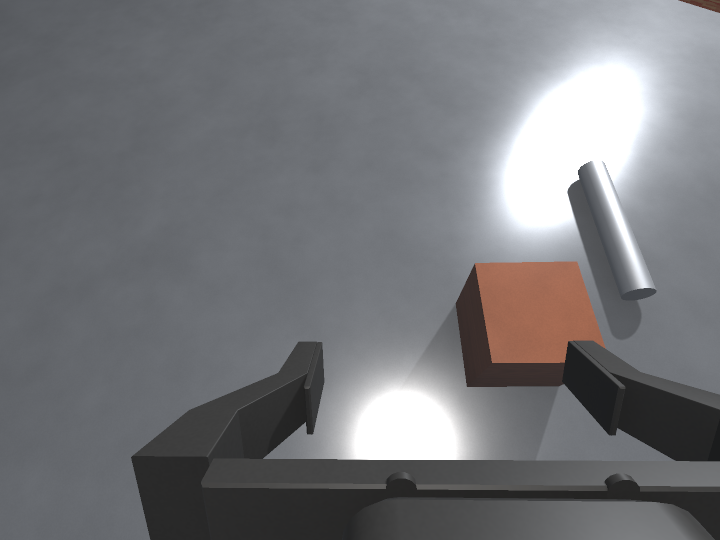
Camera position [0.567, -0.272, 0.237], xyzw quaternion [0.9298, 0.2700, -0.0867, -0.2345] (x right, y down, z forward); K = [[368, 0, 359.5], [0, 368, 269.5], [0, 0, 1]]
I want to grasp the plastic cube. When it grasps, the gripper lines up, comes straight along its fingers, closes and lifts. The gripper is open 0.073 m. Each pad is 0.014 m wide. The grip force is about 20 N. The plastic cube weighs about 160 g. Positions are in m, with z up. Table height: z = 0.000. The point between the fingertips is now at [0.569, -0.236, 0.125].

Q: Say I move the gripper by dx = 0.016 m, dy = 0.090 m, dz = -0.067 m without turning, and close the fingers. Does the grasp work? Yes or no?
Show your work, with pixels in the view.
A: Open fingertips: [457, 272] and [592, 270]
Their height above the table: 0.057 m
Way in: clear.
The fingers overlap it by 0.006 m from their tips.
Width at the pads: 0.055 m
Once gripped, the pads press on it head-on.
Weight: about 160 g
Center of mass: [518, 327]
The pads can hold that.
Answer: Yes

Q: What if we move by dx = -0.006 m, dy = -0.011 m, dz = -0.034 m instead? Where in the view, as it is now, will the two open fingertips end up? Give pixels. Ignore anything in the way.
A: [304, 402] and [497, 402]

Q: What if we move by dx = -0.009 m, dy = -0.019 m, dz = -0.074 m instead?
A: [303, 427] and [459, 428]
